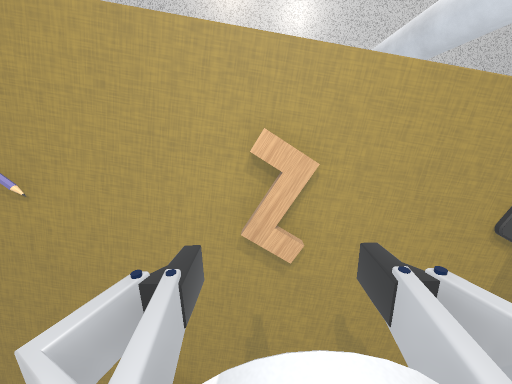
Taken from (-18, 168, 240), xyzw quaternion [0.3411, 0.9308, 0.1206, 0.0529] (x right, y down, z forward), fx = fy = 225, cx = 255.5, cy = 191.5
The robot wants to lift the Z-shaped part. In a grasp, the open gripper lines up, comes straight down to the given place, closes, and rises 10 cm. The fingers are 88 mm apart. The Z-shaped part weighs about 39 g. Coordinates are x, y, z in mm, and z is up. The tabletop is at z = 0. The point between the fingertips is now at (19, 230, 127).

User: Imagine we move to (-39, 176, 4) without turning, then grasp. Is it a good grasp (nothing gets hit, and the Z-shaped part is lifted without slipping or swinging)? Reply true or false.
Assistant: false

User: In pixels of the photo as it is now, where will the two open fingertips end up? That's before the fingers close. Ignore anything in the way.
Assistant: (237, 125) and (325, 122)

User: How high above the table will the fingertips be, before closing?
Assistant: 4 mm

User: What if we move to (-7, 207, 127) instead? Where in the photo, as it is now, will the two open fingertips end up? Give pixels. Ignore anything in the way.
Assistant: (206, 206) and (374, 203)

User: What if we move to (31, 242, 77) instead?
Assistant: (216, 245) and (326, 244)
